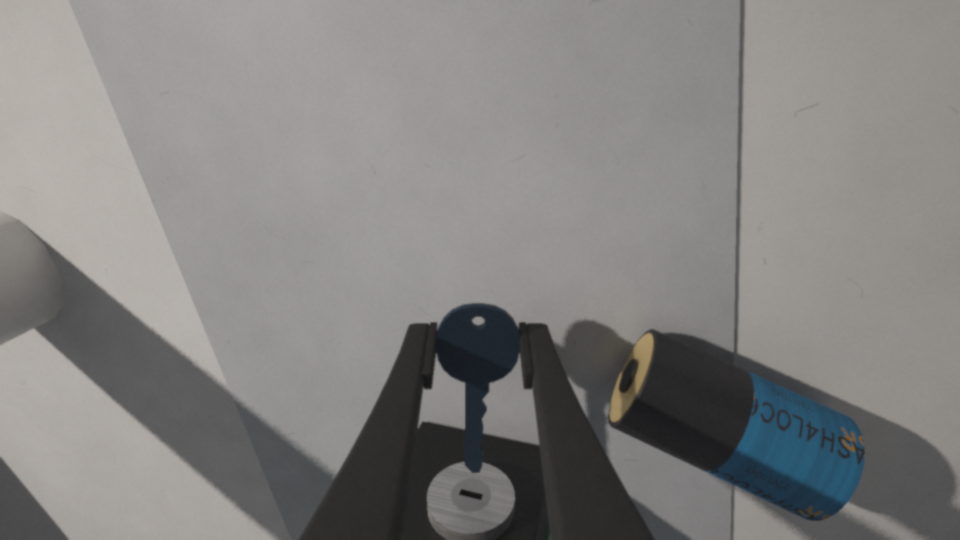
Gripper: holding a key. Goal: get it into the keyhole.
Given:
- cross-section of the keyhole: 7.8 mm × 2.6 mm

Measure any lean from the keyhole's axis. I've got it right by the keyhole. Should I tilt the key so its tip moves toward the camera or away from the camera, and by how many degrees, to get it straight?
Tip away from the camera, 7°
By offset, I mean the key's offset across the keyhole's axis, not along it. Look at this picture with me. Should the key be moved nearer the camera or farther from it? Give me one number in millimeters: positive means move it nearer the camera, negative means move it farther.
+1.3 mm
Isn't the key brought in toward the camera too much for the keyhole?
No
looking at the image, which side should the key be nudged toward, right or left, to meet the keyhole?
left
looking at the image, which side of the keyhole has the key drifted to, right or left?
right
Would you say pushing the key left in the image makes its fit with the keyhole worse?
No
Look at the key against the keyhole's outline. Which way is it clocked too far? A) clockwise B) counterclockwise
B
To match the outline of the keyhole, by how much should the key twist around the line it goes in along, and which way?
Clockwise, 17°.
